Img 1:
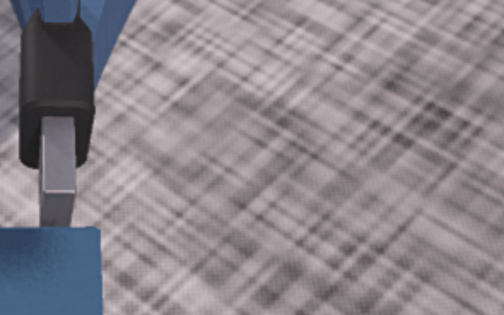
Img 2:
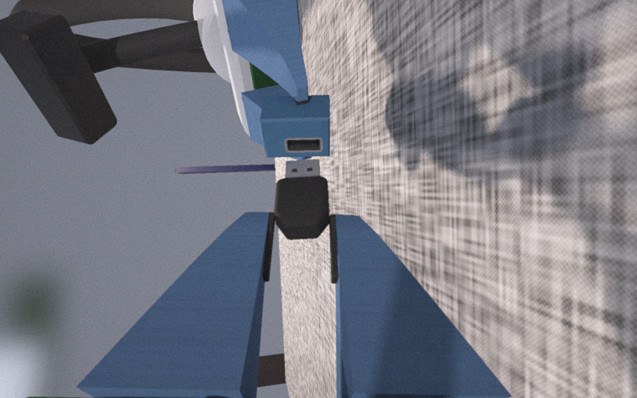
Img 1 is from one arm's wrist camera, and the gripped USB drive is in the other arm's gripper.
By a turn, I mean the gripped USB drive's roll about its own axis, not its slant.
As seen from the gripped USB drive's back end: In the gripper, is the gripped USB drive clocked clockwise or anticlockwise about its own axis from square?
Anticlockwise
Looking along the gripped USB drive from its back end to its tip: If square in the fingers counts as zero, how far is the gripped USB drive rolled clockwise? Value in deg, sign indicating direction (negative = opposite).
-7
